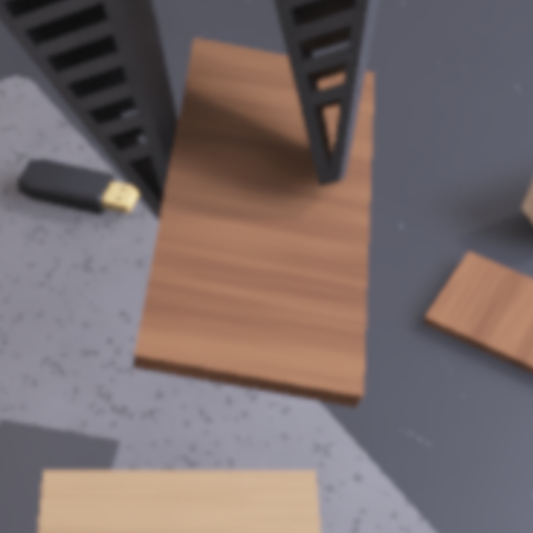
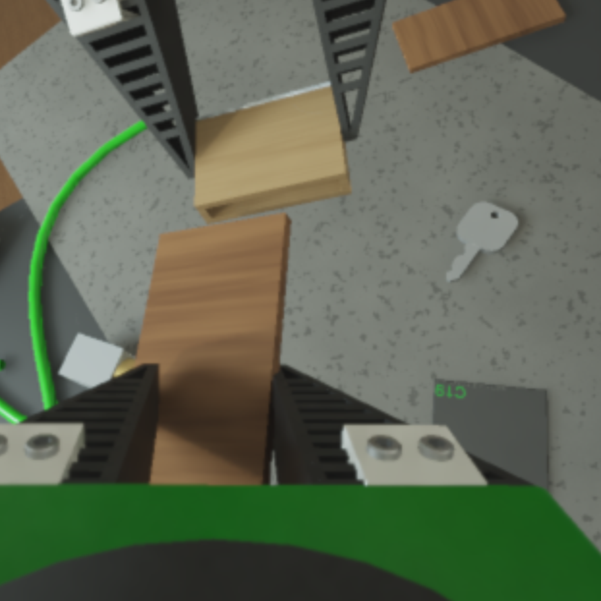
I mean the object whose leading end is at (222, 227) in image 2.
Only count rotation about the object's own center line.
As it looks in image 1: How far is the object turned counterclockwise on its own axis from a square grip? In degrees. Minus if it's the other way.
-28.6
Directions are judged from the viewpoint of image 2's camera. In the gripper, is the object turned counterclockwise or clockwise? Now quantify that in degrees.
Counterclockwise, 28.6°
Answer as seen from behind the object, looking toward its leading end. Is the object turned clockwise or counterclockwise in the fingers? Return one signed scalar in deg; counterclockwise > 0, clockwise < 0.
28.6
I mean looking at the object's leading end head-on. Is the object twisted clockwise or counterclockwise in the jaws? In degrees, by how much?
Clockwise, 28.6°
